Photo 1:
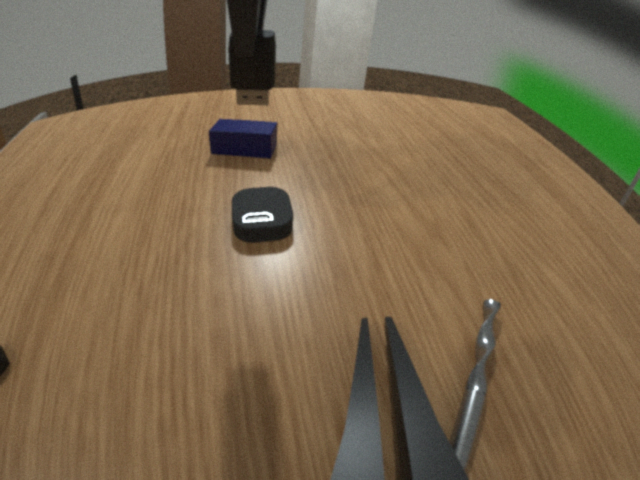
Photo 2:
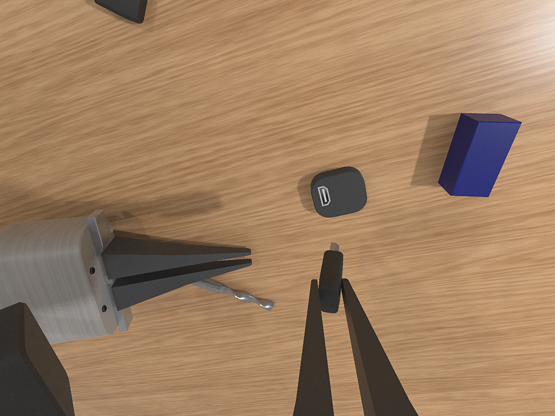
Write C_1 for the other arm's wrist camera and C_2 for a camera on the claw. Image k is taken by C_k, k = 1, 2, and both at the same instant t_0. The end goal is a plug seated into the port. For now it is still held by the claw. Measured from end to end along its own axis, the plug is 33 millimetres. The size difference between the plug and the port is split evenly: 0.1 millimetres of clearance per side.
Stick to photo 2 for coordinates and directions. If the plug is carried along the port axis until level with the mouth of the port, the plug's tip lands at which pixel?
(325, 195)
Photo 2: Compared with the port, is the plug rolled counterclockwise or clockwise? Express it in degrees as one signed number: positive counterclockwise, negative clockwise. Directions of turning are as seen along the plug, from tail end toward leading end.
-12.3
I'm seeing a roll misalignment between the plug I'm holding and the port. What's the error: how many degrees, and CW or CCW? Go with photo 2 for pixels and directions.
12.3° CW
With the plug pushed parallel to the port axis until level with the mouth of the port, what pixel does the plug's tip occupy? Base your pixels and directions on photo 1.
(256, 216)
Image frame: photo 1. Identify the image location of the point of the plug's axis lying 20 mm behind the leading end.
(252, 62)
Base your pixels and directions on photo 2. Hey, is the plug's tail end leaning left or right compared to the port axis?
left
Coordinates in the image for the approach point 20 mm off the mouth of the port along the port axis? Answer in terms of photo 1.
(256, 187)
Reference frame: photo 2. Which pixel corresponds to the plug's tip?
(334, 252)
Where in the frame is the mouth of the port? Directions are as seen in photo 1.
(257, 217)
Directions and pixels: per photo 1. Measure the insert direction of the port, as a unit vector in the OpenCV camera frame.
[-0.09, 0.72, 0.68]
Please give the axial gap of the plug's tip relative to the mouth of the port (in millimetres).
65.3 mm
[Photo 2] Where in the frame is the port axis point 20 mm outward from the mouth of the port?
(326, 210)
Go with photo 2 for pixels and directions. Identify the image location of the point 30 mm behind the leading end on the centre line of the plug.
(329, 294)
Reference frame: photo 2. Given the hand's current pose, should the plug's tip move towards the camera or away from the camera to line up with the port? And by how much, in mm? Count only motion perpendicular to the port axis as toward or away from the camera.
away, 0.6 mm
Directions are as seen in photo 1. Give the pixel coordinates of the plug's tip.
(253, 102)
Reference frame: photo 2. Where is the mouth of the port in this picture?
(324, 195)
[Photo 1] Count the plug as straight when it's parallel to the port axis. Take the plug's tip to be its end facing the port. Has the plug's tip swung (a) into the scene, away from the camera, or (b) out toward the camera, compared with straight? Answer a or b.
a
